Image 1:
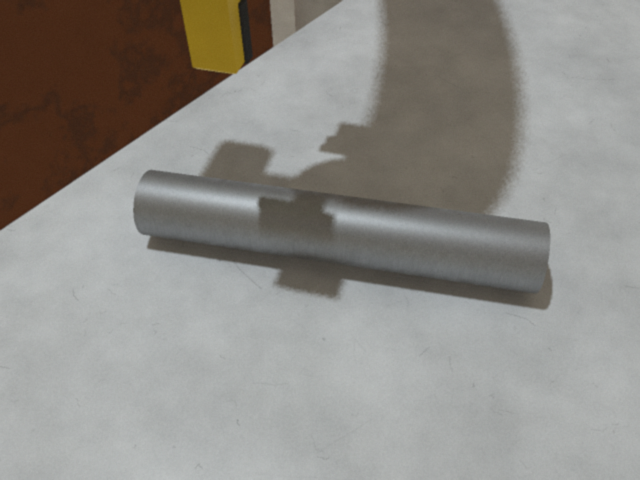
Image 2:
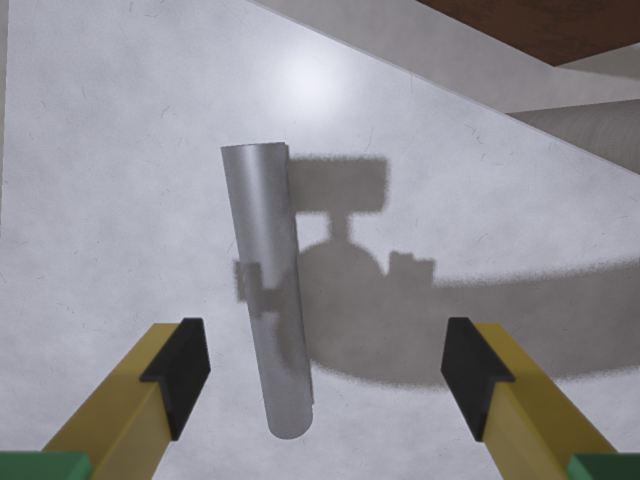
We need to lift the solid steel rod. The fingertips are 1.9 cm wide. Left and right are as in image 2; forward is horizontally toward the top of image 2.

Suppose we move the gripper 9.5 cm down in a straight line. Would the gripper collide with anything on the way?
Yes
